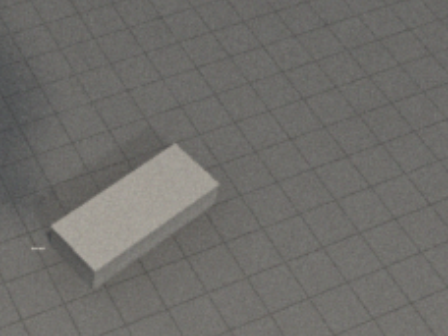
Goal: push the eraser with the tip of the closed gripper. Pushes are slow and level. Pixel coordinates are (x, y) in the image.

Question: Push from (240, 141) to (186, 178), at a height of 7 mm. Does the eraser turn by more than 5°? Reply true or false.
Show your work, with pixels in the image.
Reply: In the image, it goes mostly left.
The center of mass is at (135, 214).
The push's line passes through the center of mass.
Pushing left, through the center of mass, slides it with almost no turn.
Answer: false
